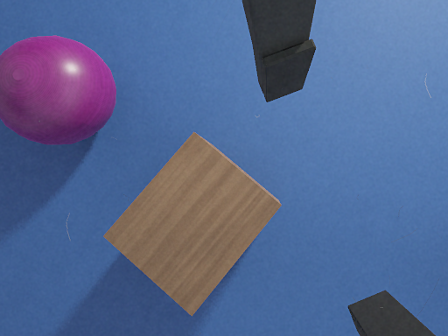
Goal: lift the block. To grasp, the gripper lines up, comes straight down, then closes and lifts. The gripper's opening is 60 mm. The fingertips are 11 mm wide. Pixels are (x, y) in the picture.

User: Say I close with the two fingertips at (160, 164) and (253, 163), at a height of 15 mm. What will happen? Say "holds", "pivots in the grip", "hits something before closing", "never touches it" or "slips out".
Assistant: slips out
